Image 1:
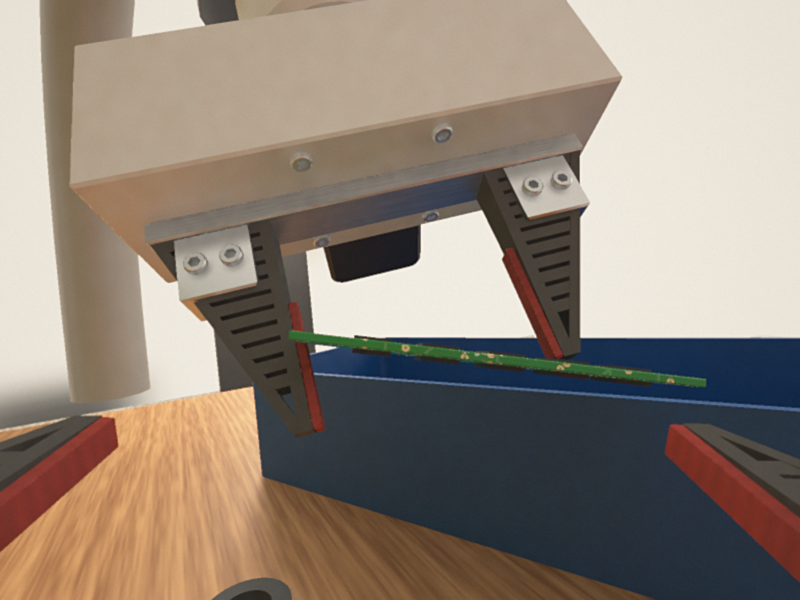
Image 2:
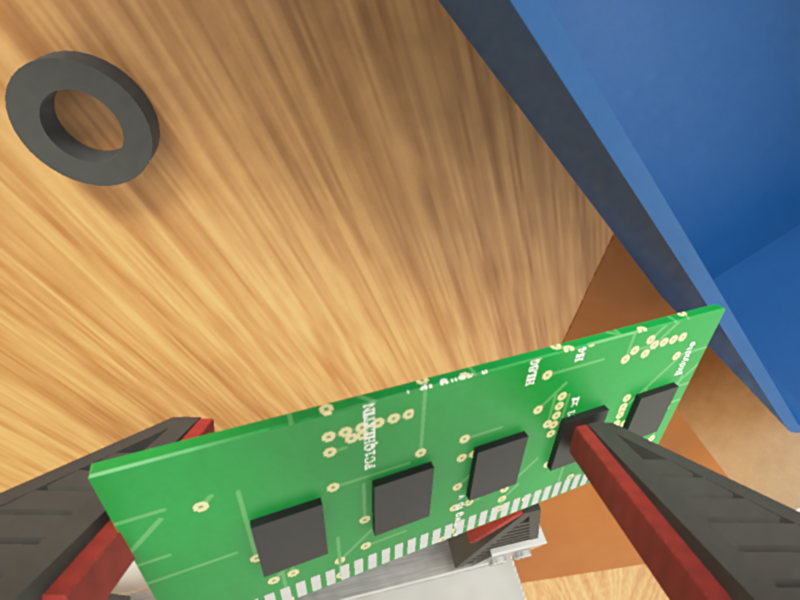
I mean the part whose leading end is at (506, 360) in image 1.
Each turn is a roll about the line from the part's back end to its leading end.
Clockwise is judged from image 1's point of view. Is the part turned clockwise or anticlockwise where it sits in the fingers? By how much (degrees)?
Clockwise, 22 deg

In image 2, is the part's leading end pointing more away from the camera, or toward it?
Away

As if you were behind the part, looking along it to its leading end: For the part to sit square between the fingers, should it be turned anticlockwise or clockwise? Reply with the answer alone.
Clockwise
